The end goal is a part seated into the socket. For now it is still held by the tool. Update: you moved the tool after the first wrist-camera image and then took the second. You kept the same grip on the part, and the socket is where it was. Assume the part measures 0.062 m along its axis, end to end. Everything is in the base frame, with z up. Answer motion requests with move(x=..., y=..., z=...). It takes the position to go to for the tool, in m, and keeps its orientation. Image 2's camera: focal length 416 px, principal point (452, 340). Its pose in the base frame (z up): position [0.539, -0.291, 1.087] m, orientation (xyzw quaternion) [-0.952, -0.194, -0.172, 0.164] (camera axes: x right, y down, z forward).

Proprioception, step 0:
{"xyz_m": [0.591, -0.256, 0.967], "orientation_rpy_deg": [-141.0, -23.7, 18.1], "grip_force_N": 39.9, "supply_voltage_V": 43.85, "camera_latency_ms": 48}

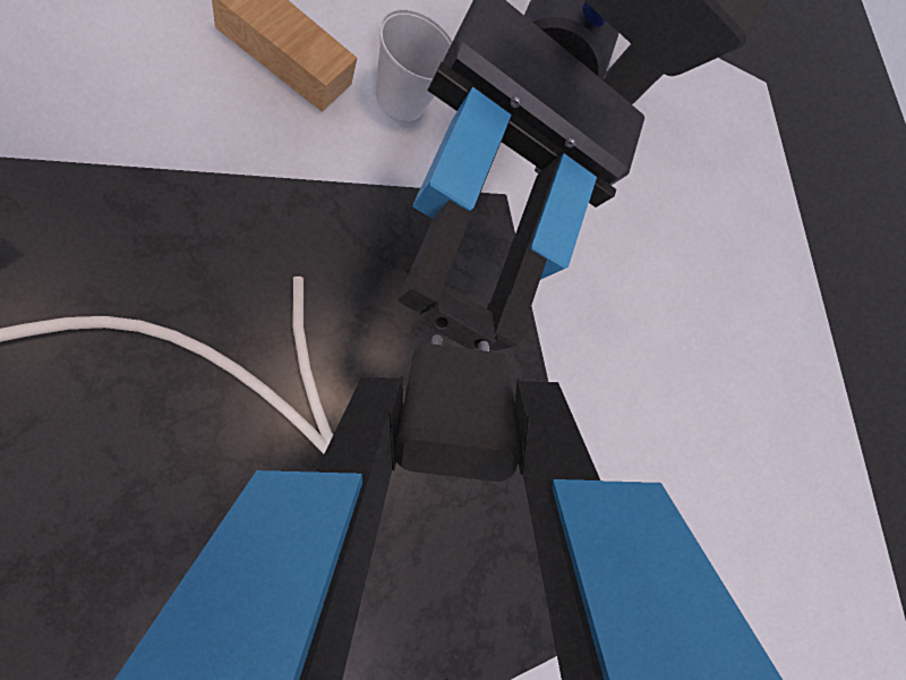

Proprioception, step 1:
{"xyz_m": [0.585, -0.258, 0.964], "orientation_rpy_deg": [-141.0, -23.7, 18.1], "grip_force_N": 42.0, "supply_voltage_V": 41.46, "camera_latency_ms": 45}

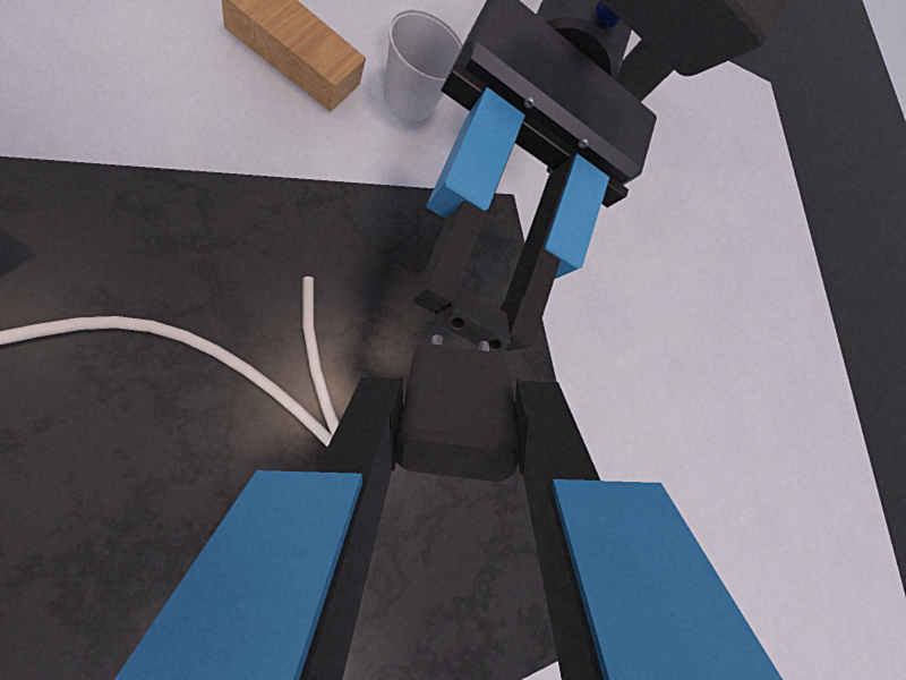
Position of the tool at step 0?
[0.591, -0.256, 0.967]
